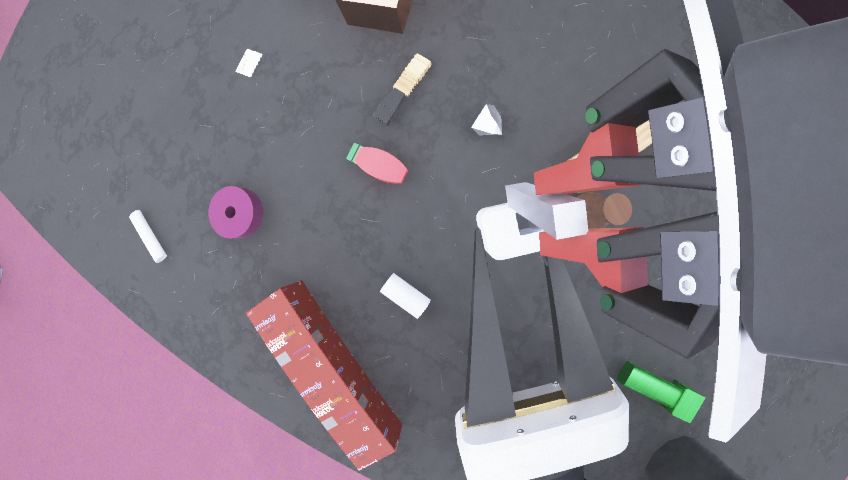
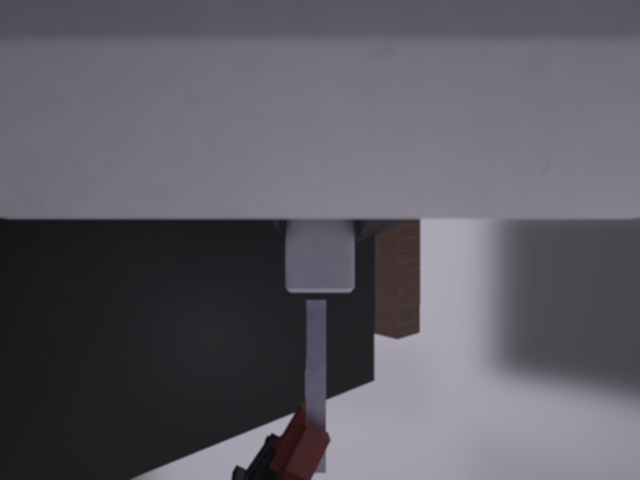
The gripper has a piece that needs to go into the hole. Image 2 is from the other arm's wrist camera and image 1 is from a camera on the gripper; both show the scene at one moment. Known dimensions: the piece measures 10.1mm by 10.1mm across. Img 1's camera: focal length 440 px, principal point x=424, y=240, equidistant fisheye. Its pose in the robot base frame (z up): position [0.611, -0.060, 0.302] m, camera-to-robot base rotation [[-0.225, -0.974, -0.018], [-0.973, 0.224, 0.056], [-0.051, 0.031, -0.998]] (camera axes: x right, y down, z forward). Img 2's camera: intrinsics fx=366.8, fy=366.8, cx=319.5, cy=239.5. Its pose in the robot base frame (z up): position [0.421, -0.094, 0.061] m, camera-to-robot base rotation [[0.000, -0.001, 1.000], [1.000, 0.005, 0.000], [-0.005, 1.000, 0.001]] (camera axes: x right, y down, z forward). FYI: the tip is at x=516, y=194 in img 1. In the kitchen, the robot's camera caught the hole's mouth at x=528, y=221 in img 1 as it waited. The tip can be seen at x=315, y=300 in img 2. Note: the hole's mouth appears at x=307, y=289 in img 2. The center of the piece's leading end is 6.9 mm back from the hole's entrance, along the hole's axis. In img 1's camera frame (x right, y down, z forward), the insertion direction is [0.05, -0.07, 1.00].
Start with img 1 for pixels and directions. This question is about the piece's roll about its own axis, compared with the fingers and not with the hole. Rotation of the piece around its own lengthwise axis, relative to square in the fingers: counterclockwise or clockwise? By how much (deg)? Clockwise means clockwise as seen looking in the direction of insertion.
counterclockwise, 5°
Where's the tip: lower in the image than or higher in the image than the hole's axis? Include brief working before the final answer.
Tip at x=516, y=194, hole at x=528, y=221
Gap along the axis ≈ 6.9 mm
Pushed straight in, it lands at x=514, y=194
Its miss has a component of 26.9 px toward the top of the picture
Scale that way ≈ 2.03 px/mm
Offset = 26.9 / 2.03 = 13.3 mm
Final answer: higher
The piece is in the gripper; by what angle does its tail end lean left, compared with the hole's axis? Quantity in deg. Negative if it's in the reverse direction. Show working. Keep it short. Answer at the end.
Tip at x=516, y=194
50 mm back along its center line: x=543, y=206
If it were straight, that would be at x=539, y=190
The difference has a component of 4.0 px right
At about 2.65 px/mm, that's 4.0 / 2.65 = 1.5 mm
Its tail end leans asin(1.5 / 50) = 2° that way, so its tip points left
Final answer: -2
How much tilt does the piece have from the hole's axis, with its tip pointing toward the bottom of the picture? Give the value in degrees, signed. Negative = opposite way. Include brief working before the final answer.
Tip at x=516, y=194
50 mm back along its center line: x=543, y=206
If it were straight, that would be at x=539, y=190
The difference has a component of 16.1 px toward the bottom of the picture
At about 2.74 px/mm, that's 16.1 / 2.74 = 5.9 mm
Its tail end leans asin(5.9 / 50) = 7° that way, so its tip points toward the top of the picture
Final answer: -7
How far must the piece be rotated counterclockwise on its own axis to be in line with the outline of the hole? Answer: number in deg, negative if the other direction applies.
+3
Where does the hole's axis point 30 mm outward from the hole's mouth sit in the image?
x=542, y=224
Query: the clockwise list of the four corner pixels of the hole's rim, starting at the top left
x=515, y=212, x=537, y=207, x=542, y=230, x=520, y=235
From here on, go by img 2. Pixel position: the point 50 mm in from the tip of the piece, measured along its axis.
x=315, y=398
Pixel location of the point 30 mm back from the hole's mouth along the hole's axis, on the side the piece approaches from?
x=307, y=350
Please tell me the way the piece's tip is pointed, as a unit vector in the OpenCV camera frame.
[0.00, -0.99, 0.16]
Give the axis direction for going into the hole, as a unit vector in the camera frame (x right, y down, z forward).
[0.00, -1.00, 0.04]
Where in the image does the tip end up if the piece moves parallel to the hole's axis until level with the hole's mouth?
x=315, y=287
